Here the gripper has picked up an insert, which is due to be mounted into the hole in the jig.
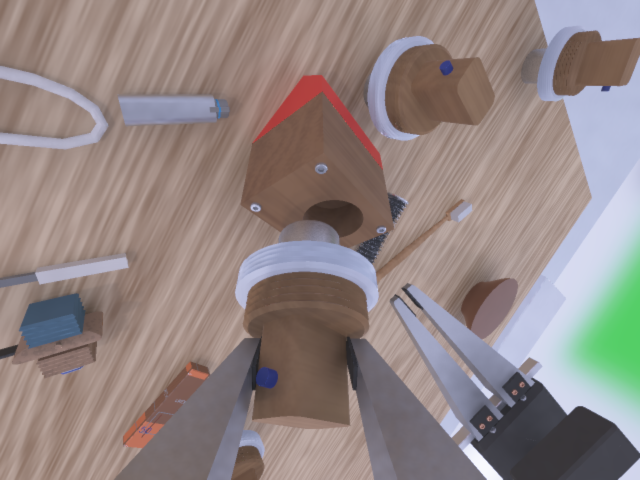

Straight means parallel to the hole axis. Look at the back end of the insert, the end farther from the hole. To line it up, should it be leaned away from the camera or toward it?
Away
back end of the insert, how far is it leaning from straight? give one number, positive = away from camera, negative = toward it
-2°
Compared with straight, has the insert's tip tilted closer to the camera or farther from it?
Farther from the camera.
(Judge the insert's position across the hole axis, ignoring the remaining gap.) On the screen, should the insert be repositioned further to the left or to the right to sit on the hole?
It should be repositioned further to the right.
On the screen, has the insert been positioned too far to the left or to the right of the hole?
It has been positioned too far to the left.
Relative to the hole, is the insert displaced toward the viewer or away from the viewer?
Toward the viewer
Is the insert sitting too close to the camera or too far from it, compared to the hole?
Too close
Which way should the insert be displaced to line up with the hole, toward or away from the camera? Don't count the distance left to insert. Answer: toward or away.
away
